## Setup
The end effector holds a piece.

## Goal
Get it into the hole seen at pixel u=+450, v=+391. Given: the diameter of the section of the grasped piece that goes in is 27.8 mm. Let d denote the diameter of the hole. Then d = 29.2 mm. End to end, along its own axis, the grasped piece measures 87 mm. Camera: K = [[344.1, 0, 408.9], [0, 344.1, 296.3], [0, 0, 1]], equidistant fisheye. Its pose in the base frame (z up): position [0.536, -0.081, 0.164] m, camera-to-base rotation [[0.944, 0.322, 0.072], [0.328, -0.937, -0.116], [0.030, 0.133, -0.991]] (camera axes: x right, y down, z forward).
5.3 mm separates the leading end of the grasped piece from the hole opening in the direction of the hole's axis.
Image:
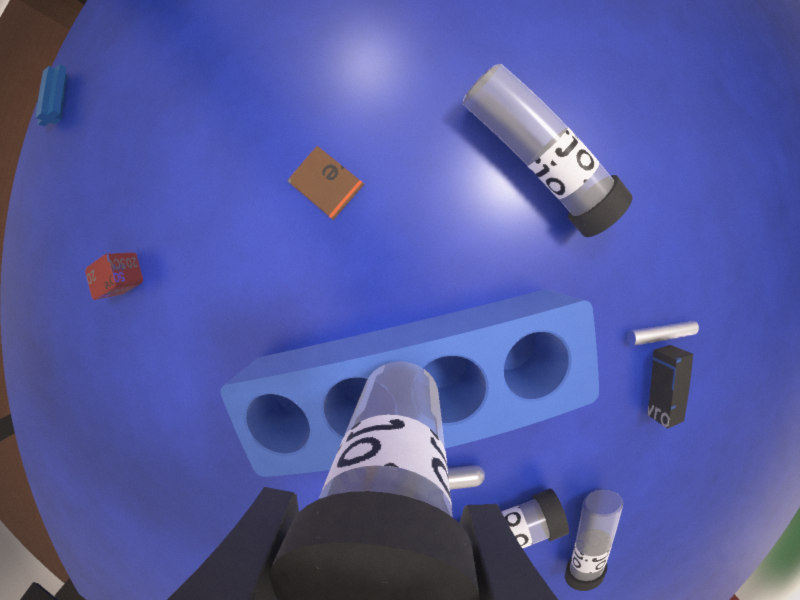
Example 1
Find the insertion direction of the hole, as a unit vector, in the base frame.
[0.00, 0.00, -1.00]

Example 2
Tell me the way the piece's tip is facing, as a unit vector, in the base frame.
[0.06, 0.02, -1.00]

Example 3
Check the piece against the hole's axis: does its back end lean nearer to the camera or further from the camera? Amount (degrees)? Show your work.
If it were straight, the piece would be seen about 24° from end-on
It's seen about 24° from end-on
Its back end leans 24 - 24 = 0°
=> 0°

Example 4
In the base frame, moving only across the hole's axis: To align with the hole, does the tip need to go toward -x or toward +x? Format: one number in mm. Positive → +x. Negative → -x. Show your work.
Move to the right ≈ 18.7 mm, along [0.87, 0.50, 0.00]
Move further from the camera ≈ 4.6 mm, along [0.50, -0.87, 0.00]
x: 18.7 × 0.87 + 4.6 × 0.5 = 18.6 mm
=> 18.6

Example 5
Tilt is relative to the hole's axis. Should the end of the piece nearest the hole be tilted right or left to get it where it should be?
left

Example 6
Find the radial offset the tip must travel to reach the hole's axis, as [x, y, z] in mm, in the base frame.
[18.5, 5.3, 0.0]

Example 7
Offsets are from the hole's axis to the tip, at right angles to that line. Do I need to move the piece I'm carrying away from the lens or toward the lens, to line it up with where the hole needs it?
I need to move it away from the lens.

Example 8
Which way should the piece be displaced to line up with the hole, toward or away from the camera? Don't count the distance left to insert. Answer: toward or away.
away

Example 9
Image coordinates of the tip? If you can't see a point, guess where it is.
(401, 395)

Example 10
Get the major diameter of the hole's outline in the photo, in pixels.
74

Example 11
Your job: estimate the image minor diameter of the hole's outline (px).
66

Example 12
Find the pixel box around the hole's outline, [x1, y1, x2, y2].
[413, 356, 486, 423]

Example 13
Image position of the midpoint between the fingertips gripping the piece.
(379, 513)

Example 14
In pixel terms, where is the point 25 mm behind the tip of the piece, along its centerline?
(396, 428)

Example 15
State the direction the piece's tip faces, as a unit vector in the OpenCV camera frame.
[0.03, -0.13, 0.99]

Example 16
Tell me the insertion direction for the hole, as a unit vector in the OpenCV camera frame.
[-0.03, -0.13, 0.99]

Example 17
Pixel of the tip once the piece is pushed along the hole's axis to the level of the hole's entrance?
(401, 390)
